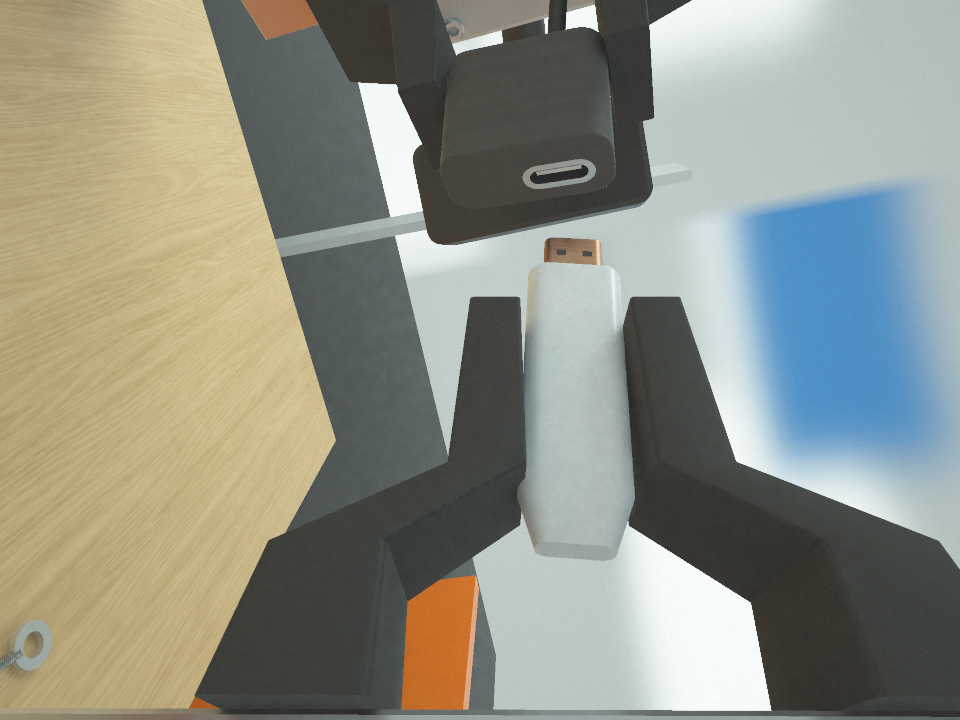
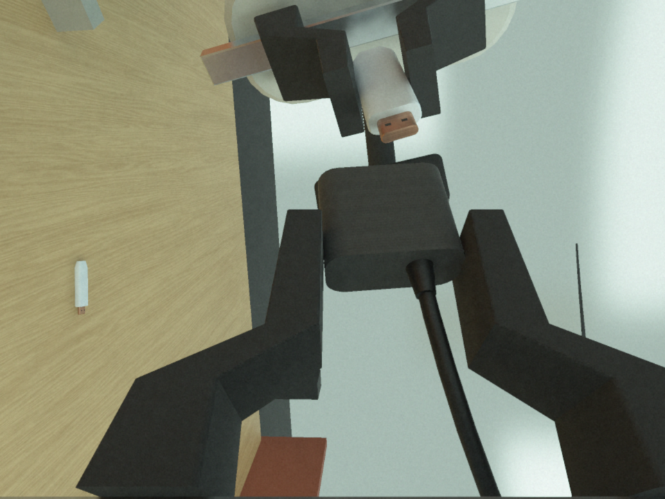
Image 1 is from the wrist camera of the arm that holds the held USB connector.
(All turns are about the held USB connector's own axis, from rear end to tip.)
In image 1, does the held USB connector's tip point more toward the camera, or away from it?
away
